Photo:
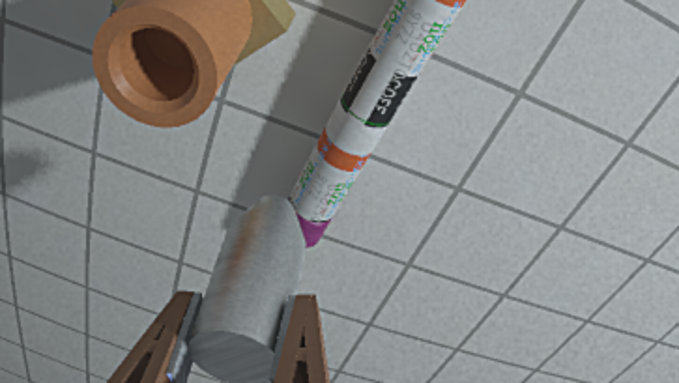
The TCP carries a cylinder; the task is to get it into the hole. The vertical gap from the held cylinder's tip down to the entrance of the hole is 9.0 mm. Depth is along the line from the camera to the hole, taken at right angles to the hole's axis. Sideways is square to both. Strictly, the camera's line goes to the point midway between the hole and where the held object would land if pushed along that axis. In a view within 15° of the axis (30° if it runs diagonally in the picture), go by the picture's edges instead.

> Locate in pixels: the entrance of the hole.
(152, 70)

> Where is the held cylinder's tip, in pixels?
(275, 210)

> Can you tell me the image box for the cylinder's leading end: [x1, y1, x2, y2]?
[256, 195, 295, 224]

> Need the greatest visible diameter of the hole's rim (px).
82

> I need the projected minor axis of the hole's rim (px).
67

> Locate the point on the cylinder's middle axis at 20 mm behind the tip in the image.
(256, 276)

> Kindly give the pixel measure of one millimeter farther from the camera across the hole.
3.7

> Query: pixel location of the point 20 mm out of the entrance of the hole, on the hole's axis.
(114, 122)

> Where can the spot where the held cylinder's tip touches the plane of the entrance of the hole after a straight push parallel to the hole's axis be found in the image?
(283, 184)

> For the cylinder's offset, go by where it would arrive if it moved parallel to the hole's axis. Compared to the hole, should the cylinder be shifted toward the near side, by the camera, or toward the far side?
Toward the near side, 12 mm.
